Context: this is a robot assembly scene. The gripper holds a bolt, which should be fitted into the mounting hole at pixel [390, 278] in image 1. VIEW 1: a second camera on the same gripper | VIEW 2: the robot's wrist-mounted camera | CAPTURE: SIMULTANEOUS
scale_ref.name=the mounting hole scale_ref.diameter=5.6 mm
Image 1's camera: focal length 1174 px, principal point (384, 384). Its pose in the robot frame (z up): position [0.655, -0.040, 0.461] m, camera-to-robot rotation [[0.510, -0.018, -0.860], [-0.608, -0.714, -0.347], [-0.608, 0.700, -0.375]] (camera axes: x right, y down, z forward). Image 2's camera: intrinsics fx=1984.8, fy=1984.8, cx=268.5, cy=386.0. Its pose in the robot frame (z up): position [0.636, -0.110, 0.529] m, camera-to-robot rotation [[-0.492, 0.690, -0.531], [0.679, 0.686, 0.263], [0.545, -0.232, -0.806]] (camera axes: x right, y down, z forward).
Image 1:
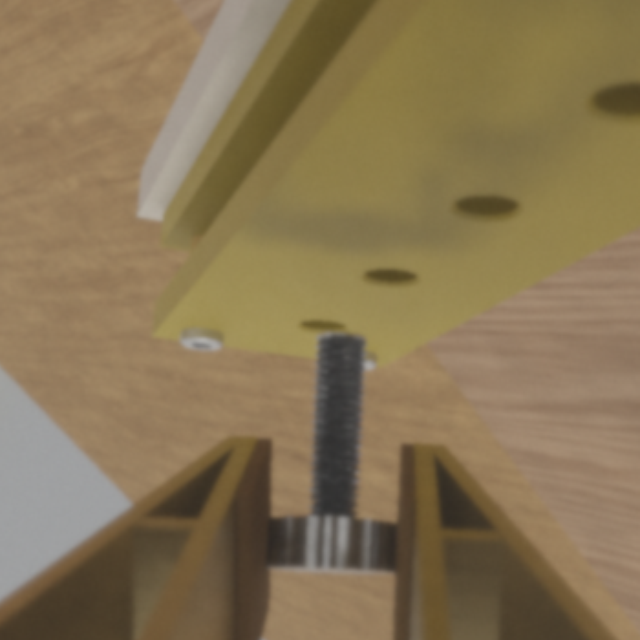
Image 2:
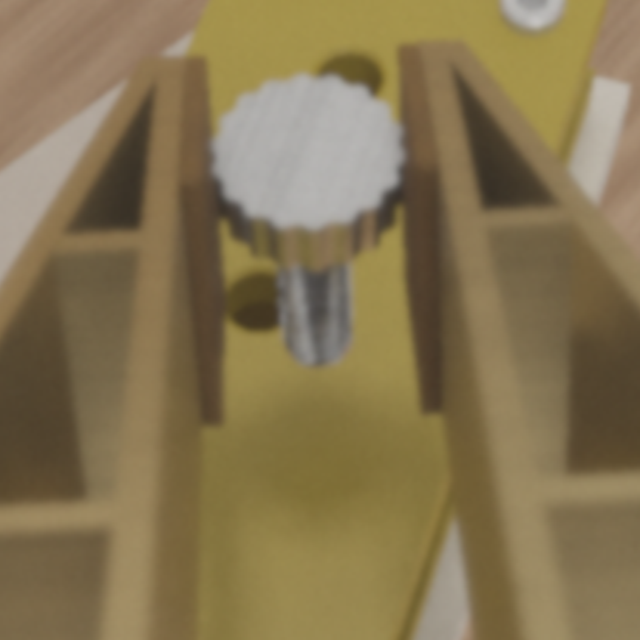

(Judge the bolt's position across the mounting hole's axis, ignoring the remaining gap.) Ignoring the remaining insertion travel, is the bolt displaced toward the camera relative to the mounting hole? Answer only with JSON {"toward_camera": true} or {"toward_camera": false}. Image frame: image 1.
{"toward_camera": true}
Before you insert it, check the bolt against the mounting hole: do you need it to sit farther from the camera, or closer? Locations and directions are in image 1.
Farther
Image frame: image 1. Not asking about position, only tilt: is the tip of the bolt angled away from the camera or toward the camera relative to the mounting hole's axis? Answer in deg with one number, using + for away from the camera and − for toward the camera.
-1
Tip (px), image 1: (342, 337)
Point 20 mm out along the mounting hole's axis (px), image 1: (381, 468)
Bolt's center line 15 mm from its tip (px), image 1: (334, 494)
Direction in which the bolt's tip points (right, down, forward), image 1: [0.04, -0.98, 0.19]
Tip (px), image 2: (318, 340)
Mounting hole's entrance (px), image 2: (259, 299)
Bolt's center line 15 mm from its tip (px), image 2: (311, 216)
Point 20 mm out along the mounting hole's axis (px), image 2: (246, 144)
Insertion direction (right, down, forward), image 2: [0.04, 0.50, 0.87]
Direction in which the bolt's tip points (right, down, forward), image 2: [0.05, 0.51, 0.86]
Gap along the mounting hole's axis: 9.0 mm
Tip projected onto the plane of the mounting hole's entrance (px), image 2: (320, 401)
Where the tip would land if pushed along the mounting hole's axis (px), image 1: (347, 247)
